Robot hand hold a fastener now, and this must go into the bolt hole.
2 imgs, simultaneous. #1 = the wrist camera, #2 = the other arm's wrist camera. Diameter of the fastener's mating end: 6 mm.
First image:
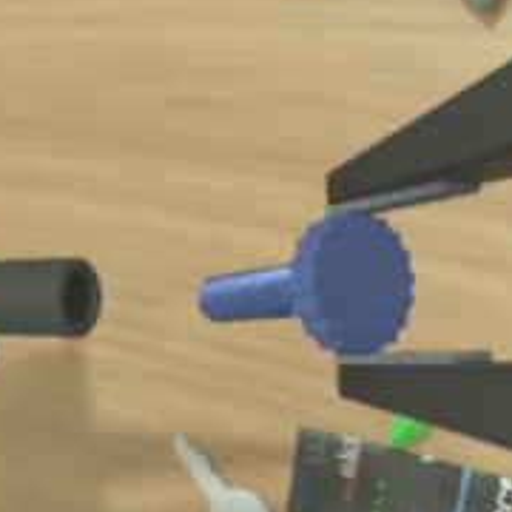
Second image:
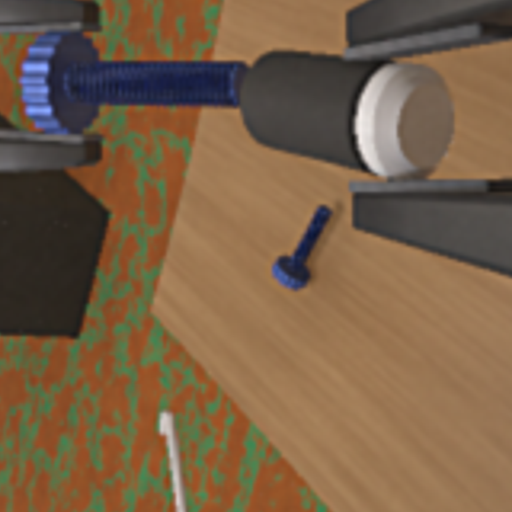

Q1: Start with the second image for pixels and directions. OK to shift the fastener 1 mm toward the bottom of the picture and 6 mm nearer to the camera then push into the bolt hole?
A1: No. Tilt the fastener's tail end 7.1° toward the top of the picture and 29.5° further from the camera, pivoting on its tip. Then make that move, and push it straight in.
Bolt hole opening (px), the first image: [81, 297]
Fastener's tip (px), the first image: [215, 299]
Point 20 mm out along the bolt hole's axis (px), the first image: [212, 298]
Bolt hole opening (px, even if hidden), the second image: [277, 98]
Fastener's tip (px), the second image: [243, 84]
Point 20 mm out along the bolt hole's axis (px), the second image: [188, 83]
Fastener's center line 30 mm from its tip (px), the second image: [54, 82]
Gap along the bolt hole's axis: 17 mm
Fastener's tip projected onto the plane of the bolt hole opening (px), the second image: [323, 97]
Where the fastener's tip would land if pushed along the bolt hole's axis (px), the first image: [108, 298]
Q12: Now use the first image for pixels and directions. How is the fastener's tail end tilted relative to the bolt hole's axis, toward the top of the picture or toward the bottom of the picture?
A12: Up
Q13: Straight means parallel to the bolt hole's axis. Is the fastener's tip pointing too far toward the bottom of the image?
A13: Yes
